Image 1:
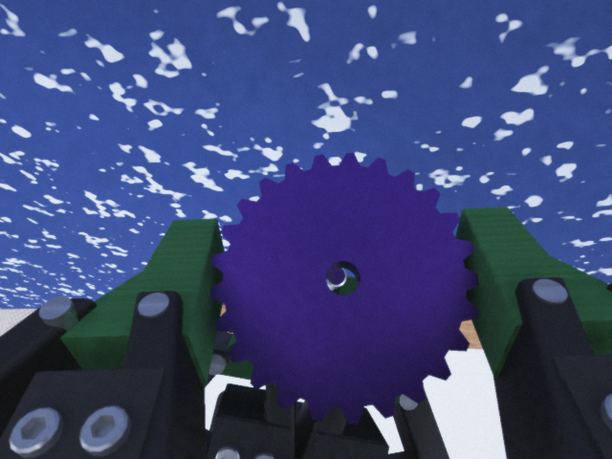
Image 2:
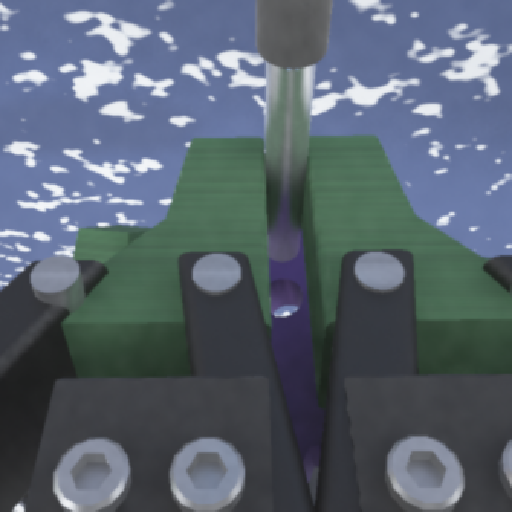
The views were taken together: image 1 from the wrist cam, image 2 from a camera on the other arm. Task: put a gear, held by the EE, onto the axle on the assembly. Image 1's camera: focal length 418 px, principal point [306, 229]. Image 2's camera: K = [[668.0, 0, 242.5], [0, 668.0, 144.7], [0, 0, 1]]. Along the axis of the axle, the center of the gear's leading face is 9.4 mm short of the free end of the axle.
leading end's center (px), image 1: [341, 283]
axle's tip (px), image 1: [336, 275]
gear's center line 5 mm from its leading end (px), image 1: [342, 280]
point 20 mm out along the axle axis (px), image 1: [356, 261]
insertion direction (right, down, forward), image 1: [-0.12, 0.24, 0.96]
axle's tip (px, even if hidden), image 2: [281, 247]
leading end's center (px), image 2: [282, 296]
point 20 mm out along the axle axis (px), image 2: [278, 310]
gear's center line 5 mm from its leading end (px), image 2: [286, 312]
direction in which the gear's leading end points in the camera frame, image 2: [-0.17, -0.65, -0.74]
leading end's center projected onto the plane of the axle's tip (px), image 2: [284, 265]
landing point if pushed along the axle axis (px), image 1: [332, 288]
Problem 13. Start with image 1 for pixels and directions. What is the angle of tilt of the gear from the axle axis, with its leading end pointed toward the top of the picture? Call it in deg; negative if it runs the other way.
0.0
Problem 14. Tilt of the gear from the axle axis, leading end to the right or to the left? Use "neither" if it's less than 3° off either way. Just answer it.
right
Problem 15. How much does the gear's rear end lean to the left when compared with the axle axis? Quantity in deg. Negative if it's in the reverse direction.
8.9
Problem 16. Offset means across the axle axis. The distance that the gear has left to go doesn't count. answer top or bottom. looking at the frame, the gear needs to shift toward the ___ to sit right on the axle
top
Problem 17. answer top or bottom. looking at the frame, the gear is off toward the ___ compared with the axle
bottom
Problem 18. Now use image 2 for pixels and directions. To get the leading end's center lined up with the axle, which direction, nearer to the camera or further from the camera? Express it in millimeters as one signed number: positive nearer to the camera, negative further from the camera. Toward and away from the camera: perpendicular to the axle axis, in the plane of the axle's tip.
-3
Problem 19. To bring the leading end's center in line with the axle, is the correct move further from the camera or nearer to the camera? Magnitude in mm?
further, 3 mm
